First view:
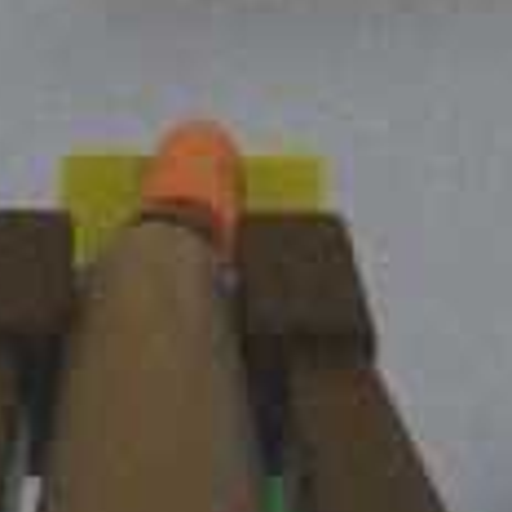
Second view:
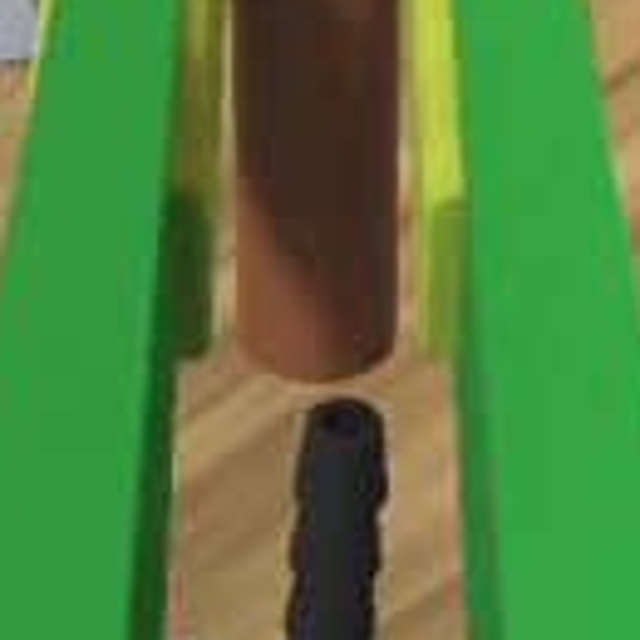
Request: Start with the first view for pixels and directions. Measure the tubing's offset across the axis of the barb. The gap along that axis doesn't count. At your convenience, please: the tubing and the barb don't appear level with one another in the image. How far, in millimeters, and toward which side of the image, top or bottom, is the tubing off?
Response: Toward the bottom, 3.3 mm
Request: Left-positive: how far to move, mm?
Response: 2.7 mm
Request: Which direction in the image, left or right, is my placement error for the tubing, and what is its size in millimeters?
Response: Right, 2.7 mm
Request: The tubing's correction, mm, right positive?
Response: -2.7 mm
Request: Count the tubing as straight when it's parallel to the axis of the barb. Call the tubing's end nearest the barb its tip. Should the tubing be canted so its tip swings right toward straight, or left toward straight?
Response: Right
